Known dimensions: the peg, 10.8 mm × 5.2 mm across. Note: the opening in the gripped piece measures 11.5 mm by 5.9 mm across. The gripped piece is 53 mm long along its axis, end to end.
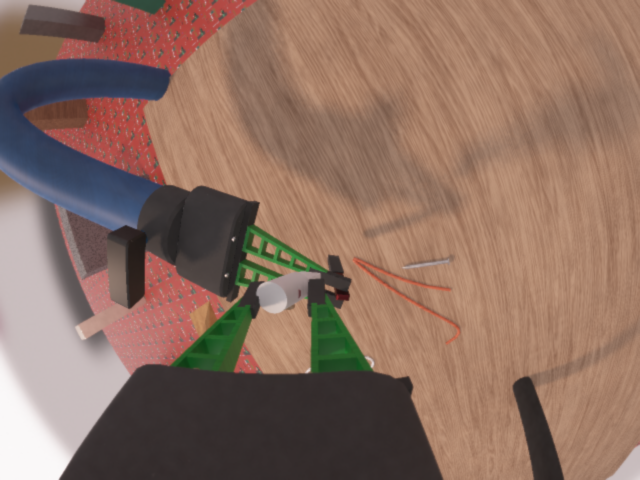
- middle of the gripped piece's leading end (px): (310, 279)
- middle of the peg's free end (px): (343, 298)
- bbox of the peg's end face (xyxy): [338, 296, 348, 300]
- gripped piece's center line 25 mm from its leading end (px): (294, 286)
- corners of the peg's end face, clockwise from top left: (338, 296), (348, 297), (348, 300), (338, 299)
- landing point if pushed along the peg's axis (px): (310, 275)
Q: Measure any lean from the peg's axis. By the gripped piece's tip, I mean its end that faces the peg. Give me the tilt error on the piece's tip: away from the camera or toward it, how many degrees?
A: Away from the camera, 12°
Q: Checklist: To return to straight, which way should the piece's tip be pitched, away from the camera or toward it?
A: The tip should be pitched 12° toward the camera.
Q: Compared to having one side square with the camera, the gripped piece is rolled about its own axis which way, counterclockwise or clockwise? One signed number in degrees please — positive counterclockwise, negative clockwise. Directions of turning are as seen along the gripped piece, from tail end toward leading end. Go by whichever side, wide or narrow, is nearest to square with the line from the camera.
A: -28
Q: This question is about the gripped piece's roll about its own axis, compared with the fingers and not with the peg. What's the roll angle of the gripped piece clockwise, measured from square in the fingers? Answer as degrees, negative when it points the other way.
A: 4
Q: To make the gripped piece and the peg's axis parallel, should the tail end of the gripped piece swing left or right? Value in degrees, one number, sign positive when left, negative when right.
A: -23
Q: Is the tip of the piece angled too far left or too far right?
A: Too far right
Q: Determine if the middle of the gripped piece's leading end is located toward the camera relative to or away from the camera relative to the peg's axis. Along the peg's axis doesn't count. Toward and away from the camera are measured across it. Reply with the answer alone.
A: toward
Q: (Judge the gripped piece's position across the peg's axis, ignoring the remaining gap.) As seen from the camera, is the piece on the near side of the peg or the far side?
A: near
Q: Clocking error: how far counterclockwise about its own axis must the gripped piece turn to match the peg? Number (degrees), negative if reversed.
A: -9
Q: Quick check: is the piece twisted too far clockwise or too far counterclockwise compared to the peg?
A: counterclockwise
